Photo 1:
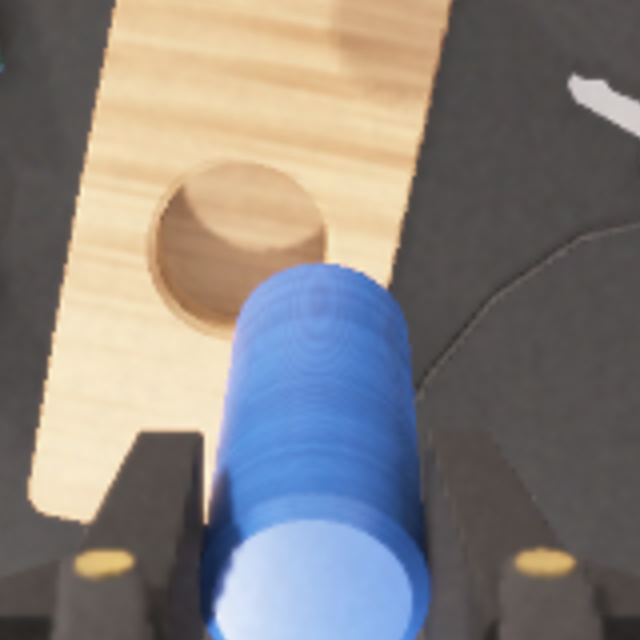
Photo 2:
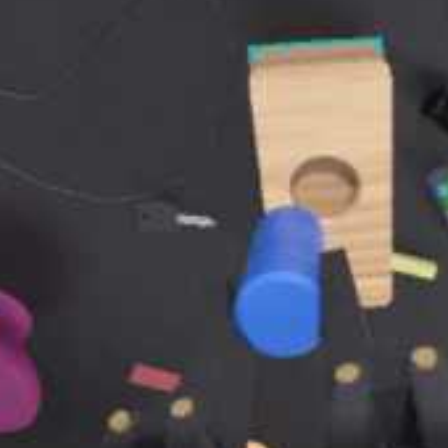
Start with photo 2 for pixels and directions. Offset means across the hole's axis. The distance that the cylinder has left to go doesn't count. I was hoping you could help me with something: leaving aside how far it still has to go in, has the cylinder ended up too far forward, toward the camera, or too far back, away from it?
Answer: forward
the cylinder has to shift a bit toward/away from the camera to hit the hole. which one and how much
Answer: away, 3.2 mm
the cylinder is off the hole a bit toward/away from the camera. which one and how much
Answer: toward, 3.2 mm
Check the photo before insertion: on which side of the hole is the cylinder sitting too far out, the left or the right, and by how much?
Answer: The left, 13.8 mm
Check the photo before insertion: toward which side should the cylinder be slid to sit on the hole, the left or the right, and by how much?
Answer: The right, 13.8 mm
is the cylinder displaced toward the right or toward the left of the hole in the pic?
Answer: toward the left
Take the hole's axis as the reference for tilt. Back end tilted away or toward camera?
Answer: toward
